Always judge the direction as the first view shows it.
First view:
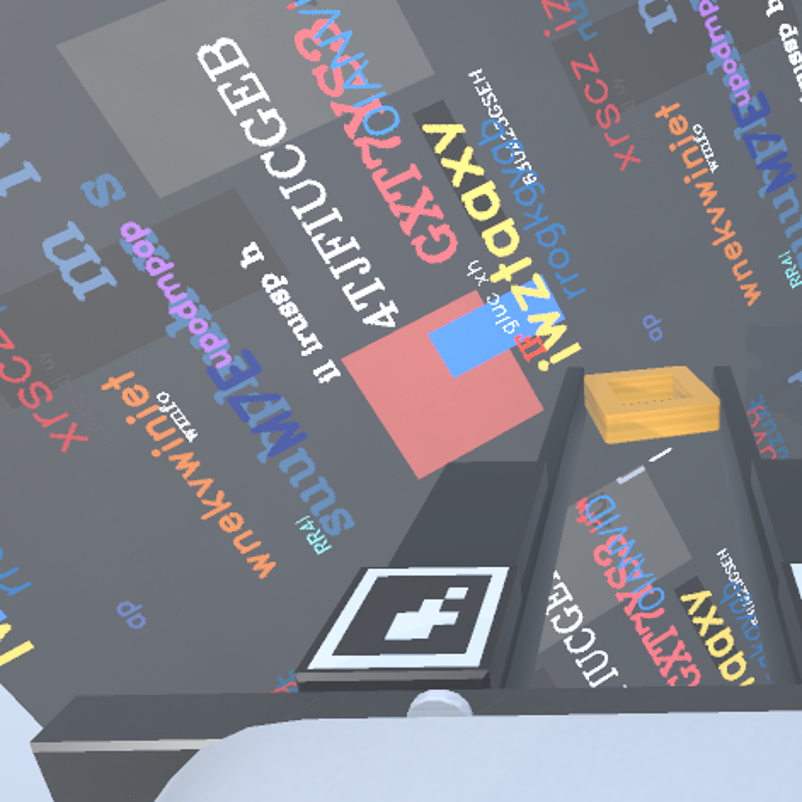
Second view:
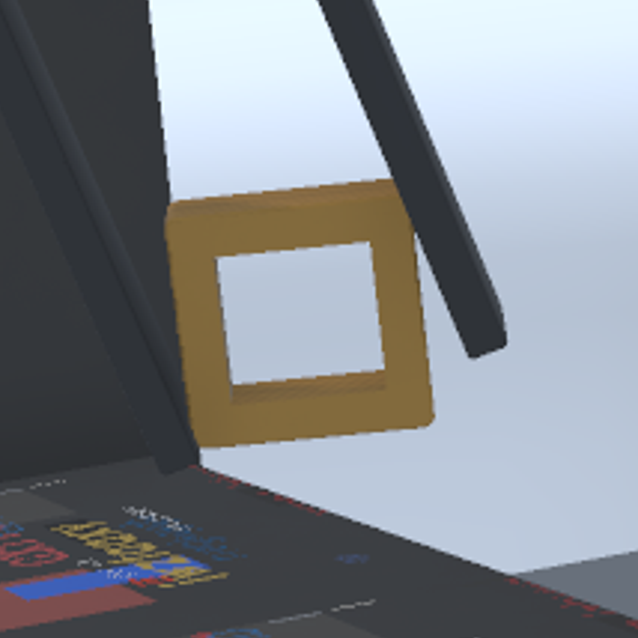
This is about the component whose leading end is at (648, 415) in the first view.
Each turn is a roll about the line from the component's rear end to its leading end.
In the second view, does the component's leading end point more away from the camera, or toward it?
toward
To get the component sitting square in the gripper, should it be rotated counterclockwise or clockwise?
clockwise
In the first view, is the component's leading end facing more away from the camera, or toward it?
away
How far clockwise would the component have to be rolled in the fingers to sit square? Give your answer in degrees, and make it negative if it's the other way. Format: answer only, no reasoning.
16
